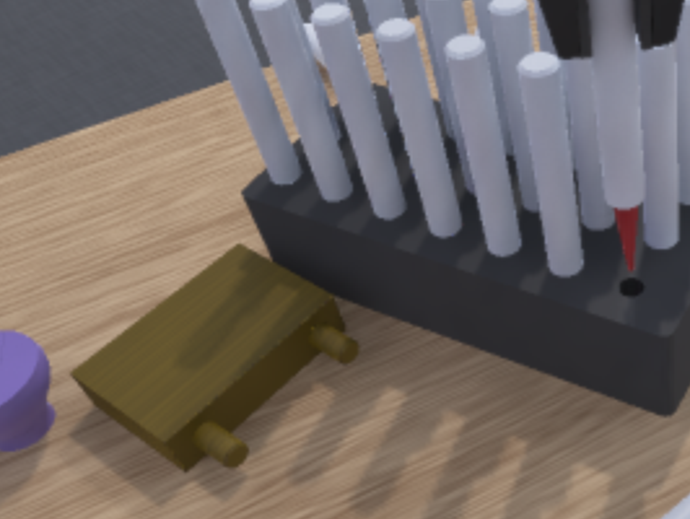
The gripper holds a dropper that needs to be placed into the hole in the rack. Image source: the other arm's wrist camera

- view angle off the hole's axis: 43 deg
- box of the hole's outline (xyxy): [618, 277, 644, 297]
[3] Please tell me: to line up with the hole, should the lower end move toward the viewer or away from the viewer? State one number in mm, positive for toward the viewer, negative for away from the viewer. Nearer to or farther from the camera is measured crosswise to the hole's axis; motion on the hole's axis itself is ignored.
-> -6.8
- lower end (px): [631, 269]
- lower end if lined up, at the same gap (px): [628, 250]
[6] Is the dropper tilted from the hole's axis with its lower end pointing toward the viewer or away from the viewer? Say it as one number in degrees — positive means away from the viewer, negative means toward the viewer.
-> 1
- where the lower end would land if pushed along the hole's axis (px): [633, 306]
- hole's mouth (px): [631, 287]
